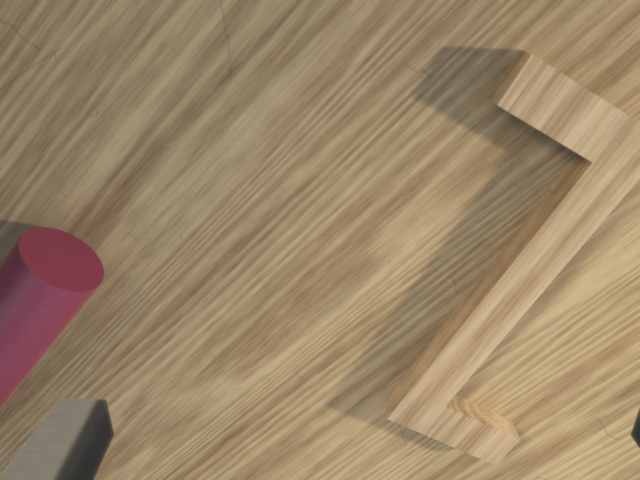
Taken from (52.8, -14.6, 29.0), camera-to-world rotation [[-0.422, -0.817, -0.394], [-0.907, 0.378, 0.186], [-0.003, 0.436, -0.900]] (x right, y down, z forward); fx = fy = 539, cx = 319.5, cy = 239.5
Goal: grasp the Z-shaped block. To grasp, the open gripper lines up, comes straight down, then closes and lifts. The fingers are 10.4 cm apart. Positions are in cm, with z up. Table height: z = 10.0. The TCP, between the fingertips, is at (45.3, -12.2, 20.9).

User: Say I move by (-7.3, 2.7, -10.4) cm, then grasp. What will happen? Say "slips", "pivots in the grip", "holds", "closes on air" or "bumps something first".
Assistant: holds
